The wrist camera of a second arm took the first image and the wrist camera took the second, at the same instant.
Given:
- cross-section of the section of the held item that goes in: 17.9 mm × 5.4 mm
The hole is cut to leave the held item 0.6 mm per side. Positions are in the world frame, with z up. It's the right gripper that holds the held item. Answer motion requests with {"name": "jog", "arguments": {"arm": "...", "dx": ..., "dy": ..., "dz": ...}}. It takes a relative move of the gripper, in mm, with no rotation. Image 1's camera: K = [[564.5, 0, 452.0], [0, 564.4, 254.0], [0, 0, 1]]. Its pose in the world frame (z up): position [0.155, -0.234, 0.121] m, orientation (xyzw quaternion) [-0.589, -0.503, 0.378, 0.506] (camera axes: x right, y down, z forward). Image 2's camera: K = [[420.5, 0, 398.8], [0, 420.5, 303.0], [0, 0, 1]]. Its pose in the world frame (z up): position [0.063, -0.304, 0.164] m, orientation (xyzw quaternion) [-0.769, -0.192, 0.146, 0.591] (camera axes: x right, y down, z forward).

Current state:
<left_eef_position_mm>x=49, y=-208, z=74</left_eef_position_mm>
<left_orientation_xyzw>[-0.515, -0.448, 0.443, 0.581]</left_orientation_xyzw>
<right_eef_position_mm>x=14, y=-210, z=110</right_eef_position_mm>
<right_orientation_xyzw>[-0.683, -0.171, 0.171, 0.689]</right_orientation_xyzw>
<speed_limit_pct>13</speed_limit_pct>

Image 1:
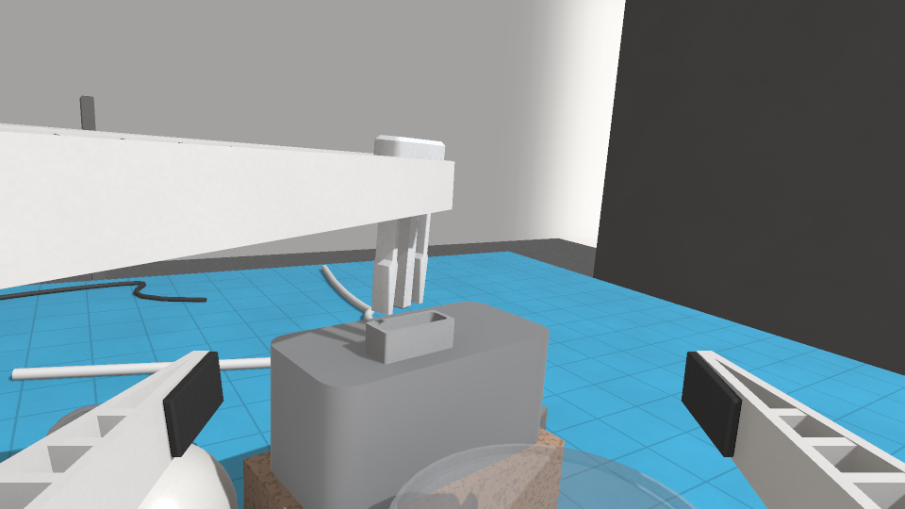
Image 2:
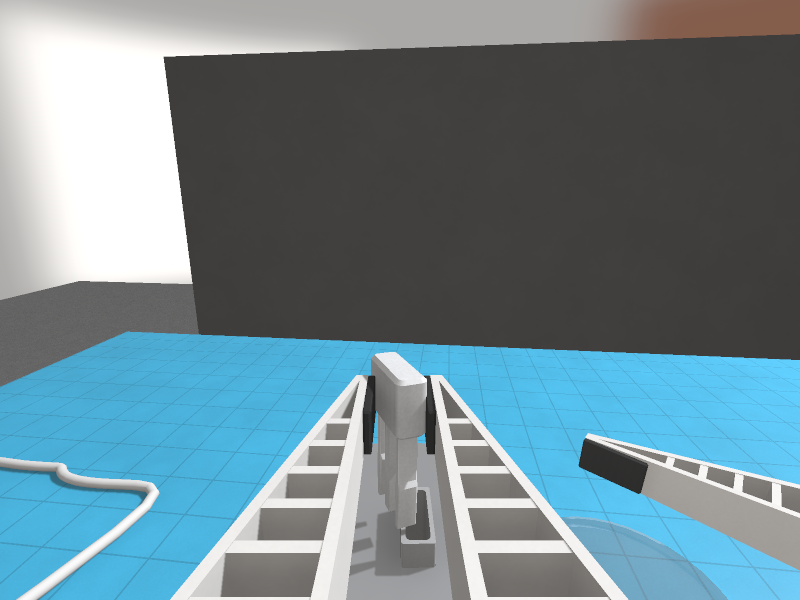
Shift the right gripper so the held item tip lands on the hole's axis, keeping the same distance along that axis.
{"name": "jog", "arguments": {"arm": "right", "dx": 5, "dy": 3, "dz": 0}}

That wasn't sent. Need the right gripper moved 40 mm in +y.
{"name": "jog", "arguments": {"arm": "right", "dx": 0, "dy": 40, "dz": 0}}
